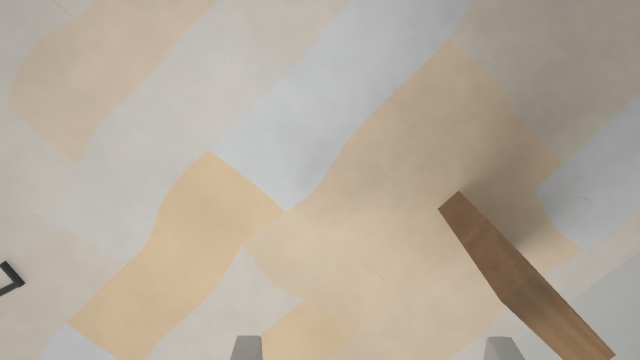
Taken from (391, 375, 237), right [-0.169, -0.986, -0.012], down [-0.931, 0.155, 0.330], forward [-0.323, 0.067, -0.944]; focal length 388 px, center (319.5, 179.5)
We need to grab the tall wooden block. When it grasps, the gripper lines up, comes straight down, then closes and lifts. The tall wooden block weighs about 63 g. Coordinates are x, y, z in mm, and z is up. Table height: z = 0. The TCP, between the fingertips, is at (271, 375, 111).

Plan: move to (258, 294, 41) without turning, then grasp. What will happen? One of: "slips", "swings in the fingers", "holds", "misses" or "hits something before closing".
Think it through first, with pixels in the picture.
Open fingertips: (423, 260) and (579, 261)
Their height above the table: 41 mm
Way in: clear.
The fingers overlap it by 56 mm from their tips.
Width at the pads: 35 mm
Once gripped, the pads press on it head-on.
Weight: about 63 g
Center of mass: (509, 267), 1 mm horizontally from the middle of where it's gripped
The pads can hold that.
Answer: holds
